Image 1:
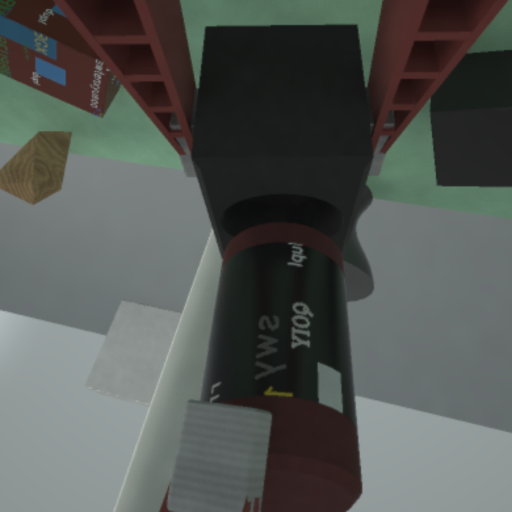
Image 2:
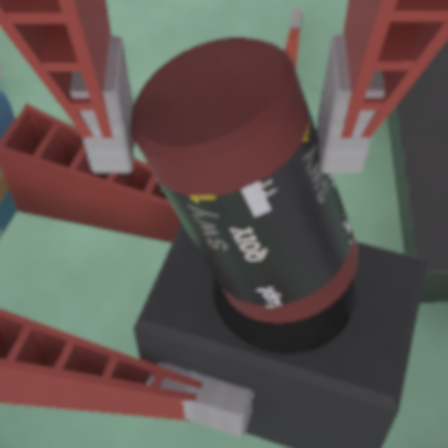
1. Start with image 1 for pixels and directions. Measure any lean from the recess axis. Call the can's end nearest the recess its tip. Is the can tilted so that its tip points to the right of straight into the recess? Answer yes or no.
yes
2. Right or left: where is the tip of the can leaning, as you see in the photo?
right
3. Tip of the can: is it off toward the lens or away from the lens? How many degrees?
Away from the lens, 19°
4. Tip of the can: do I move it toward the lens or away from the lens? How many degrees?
Toward the lens, 19°
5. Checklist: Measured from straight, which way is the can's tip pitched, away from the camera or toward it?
The tip is pitched 19° away from the camera.
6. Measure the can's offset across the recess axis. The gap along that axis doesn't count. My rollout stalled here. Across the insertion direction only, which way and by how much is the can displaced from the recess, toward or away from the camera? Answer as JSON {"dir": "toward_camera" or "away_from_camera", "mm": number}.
{"dir": "away_from_camera", "mm": 0.9}
